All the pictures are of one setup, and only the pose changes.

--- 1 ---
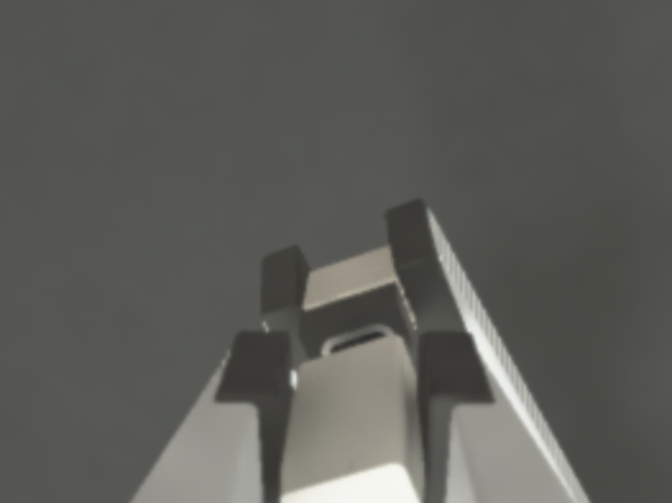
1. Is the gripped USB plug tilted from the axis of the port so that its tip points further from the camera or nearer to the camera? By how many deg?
0°

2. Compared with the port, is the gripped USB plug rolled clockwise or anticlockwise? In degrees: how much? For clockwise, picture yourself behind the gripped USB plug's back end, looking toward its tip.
0°
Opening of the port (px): [358, 346]
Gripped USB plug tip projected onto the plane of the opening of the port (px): [358, 346]

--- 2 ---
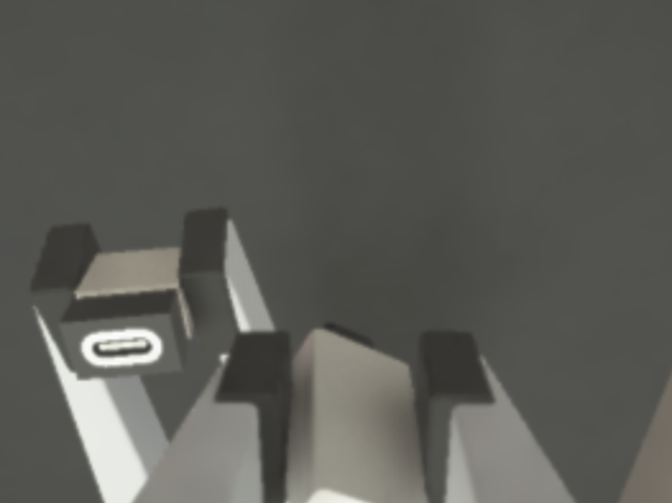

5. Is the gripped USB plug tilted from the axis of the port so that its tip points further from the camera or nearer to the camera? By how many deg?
6° nearer

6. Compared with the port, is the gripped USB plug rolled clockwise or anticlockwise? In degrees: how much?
33° clockwise
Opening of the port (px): [122, 347]
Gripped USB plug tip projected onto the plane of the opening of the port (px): [348, 335]

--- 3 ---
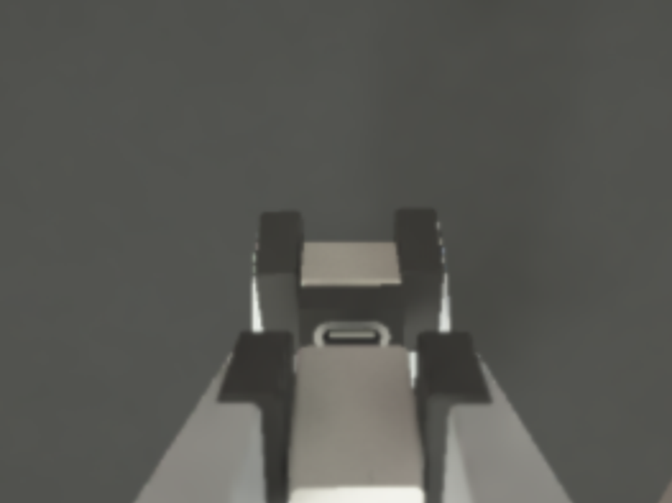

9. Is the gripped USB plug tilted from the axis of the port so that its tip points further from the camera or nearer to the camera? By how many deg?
0°

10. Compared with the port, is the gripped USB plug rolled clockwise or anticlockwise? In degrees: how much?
0°
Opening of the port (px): [351, 337]
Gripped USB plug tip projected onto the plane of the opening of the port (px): [351, 337]

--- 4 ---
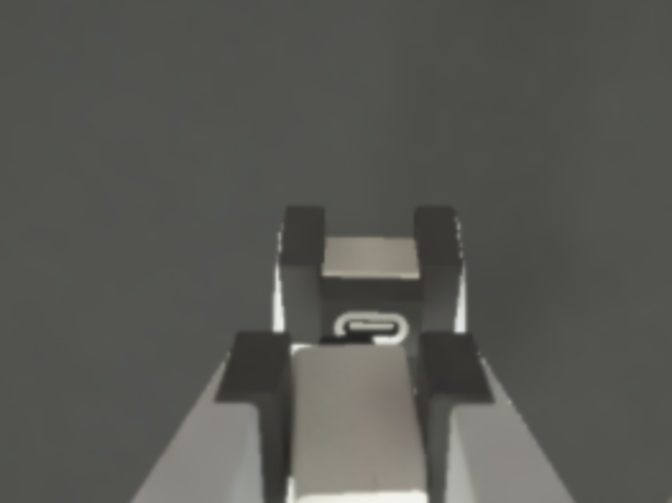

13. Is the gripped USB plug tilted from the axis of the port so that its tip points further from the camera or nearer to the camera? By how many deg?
2° nearer

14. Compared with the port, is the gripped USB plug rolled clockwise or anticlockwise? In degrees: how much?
1° anticlockwise
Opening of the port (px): [371, 328]
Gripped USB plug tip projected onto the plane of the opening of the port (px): [347, 321]

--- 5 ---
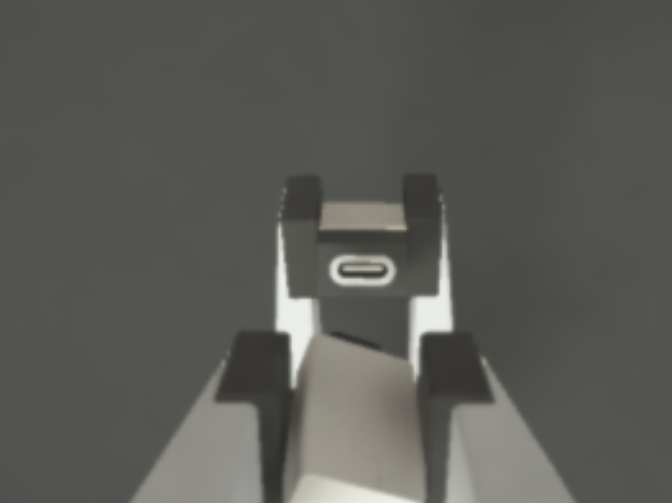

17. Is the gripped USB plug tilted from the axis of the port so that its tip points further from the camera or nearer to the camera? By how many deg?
4° nearer

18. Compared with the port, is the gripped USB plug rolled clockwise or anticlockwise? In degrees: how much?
20° clockwise
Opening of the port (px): [362, 270]
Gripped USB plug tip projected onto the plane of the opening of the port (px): [356, 279]
